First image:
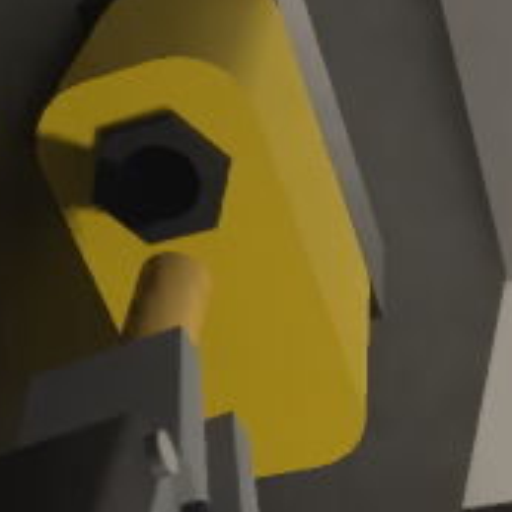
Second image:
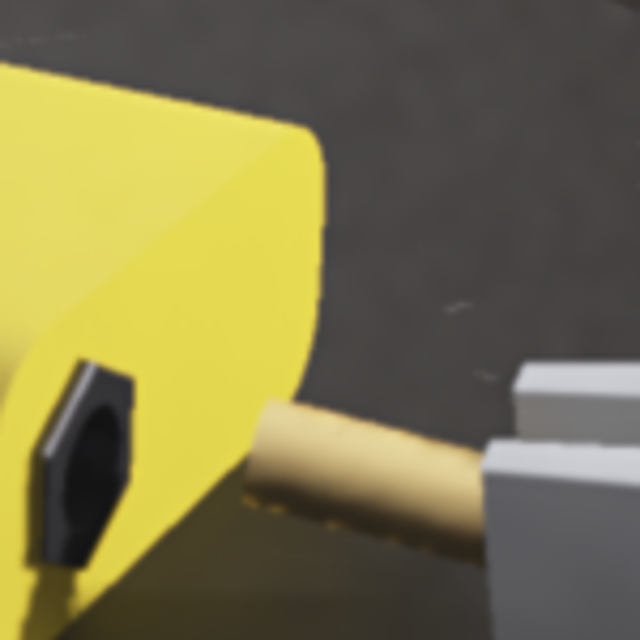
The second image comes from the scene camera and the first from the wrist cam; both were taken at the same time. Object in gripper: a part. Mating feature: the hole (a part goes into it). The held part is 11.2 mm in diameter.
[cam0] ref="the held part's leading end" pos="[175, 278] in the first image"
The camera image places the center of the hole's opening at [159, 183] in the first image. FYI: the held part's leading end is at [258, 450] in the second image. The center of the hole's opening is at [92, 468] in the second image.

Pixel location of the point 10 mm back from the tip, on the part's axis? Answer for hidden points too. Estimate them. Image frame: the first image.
[162, 324]
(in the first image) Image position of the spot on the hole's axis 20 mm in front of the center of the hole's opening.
[136, 247]
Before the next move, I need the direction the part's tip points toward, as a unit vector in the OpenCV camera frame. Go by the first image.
[0.21, -0.70, 0.69]
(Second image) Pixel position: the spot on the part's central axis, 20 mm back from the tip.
[446, 501]
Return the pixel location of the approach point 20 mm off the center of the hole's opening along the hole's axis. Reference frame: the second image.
[268, 515]
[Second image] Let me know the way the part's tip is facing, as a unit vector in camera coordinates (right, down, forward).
[-0.93, -0.22, 0.30]
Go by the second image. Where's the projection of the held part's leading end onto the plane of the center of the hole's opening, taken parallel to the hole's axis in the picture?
[133, 418]
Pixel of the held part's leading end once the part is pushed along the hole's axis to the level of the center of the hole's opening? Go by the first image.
[189, 231]
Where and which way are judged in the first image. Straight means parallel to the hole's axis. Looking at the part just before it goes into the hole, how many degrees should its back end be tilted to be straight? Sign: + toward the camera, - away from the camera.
+11°
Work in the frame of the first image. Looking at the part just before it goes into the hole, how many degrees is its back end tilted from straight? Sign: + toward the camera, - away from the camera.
-11°
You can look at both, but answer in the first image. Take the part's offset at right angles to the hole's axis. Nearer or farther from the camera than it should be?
farther
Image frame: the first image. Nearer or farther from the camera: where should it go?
nearer
